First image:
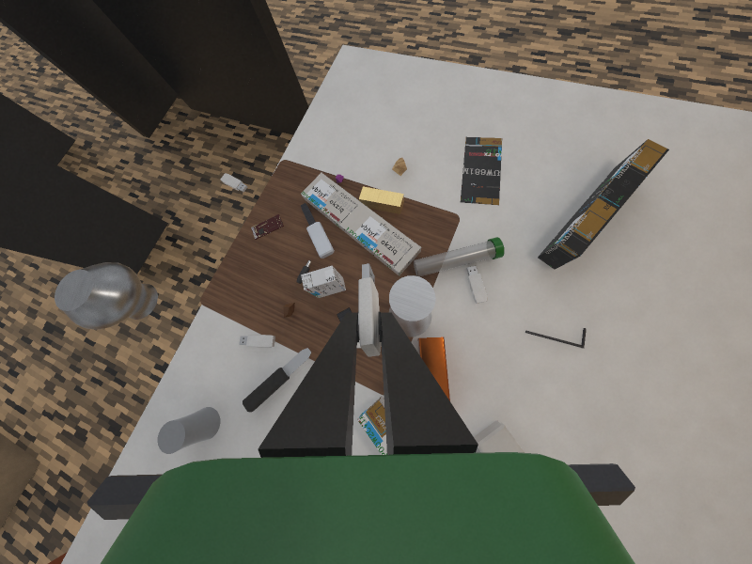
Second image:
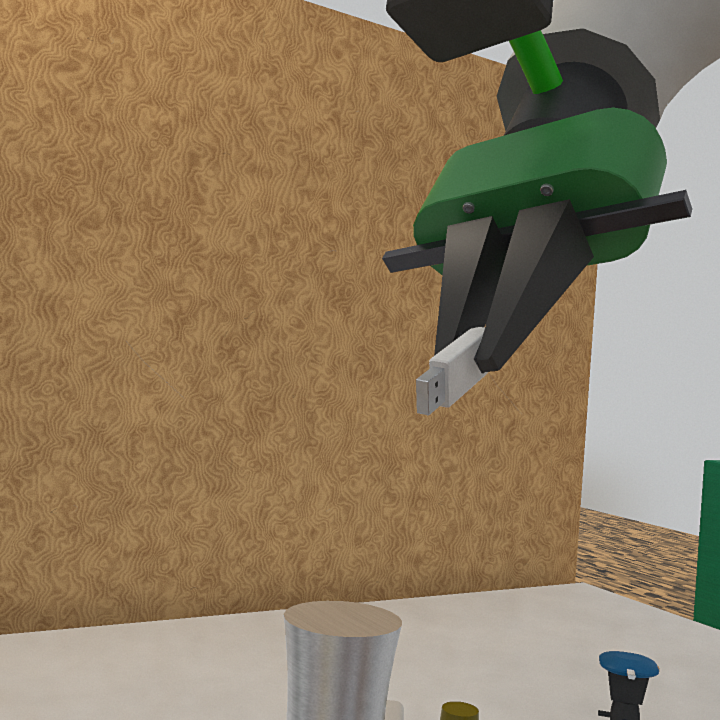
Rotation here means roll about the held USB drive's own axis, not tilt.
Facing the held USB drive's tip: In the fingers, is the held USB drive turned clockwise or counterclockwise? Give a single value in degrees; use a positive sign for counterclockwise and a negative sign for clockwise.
-15
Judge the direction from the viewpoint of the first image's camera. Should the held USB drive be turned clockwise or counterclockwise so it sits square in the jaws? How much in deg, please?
15° clockwise
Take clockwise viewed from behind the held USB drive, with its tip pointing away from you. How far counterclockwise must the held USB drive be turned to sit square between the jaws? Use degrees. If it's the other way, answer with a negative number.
-15
